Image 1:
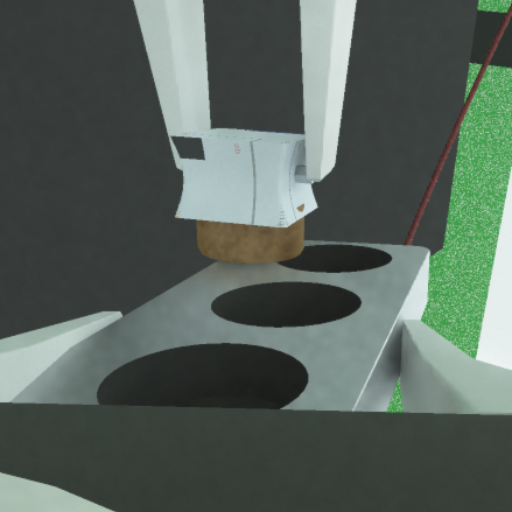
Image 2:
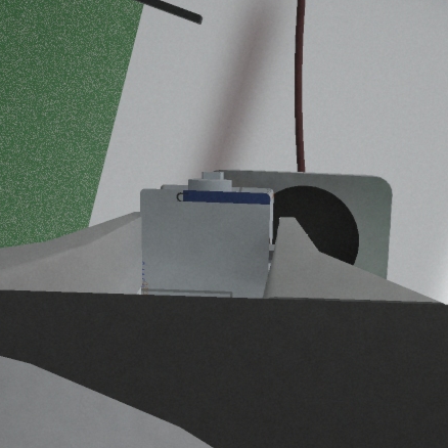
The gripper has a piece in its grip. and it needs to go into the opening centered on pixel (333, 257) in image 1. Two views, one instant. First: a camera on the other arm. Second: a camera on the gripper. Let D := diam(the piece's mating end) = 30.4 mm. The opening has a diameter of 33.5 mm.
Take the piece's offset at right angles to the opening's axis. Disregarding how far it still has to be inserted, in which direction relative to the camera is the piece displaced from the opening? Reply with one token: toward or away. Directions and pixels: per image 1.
away
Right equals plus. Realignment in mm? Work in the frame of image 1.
23 mm
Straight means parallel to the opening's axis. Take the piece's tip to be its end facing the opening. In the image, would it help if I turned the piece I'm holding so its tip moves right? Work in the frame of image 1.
Yes
